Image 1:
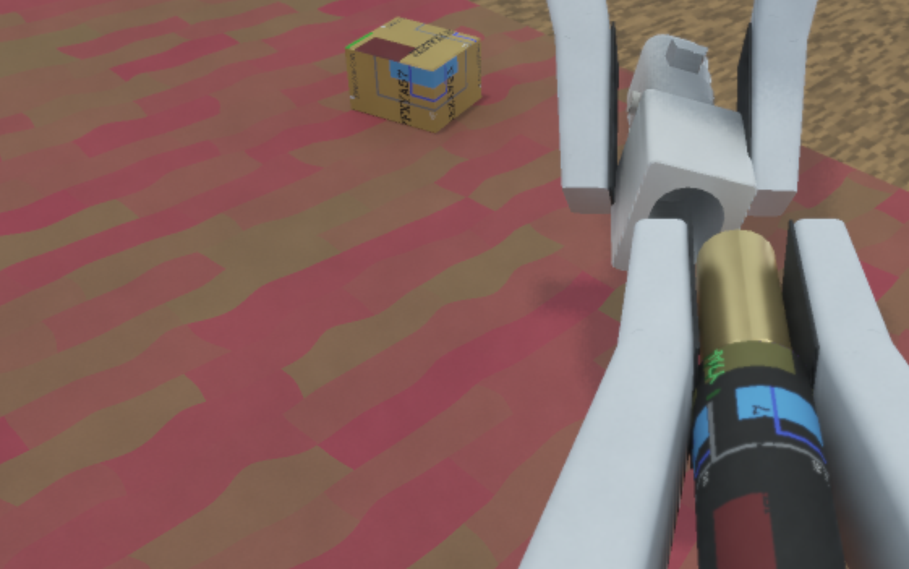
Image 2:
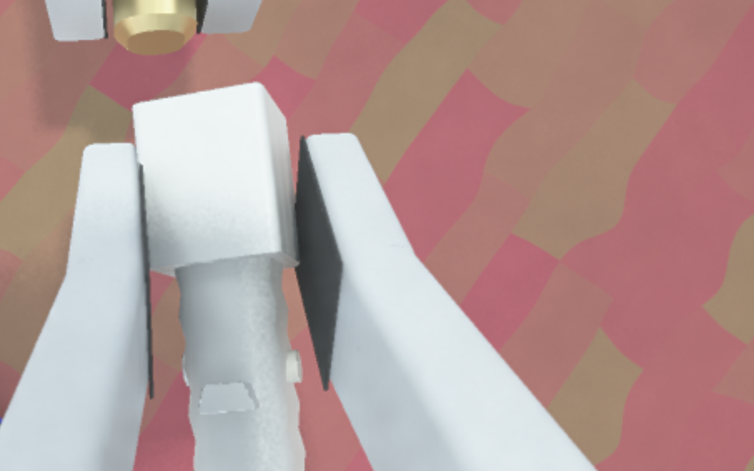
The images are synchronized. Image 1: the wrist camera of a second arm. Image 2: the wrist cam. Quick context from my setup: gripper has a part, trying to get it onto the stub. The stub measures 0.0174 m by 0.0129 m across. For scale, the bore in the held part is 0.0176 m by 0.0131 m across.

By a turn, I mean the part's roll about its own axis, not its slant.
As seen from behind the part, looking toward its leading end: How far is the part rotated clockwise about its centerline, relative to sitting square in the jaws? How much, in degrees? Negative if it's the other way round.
-17
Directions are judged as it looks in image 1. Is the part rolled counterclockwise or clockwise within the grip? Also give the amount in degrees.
clockwise, 17°
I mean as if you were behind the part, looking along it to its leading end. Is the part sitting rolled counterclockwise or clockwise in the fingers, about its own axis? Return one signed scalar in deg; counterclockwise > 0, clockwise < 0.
17
